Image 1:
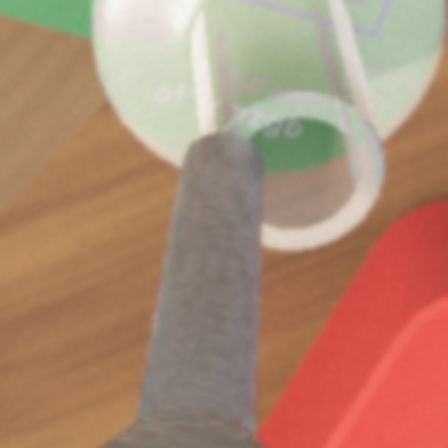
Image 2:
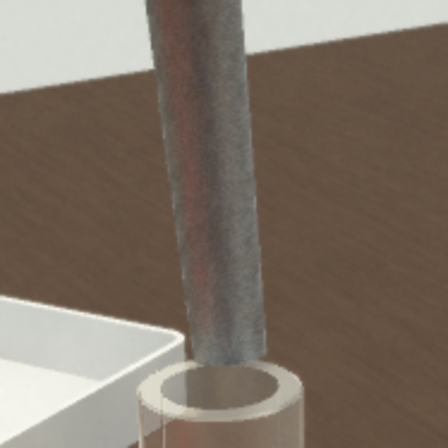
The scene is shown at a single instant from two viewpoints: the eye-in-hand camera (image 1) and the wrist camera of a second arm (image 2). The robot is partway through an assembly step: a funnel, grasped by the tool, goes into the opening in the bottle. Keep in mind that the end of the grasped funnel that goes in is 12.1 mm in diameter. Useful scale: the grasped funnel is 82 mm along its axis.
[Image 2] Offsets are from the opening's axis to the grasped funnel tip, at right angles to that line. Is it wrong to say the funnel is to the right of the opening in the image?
No

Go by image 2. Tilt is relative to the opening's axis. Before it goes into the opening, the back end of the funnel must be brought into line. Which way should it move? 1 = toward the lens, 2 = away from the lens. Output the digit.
1

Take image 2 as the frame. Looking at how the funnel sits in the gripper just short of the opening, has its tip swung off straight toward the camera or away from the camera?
Its tip has swung 7° toward the camera.

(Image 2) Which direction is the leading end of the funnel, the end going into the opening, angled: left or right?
right

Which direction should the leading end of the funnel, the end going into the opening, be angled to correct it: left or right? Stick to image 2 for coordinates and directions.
left

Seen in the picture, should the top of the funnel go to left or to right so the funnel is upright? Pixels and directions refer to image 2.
right

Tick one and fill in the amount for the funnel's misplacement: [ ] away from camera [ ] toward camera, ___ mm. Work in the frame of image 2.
Away from camera, 9 mm
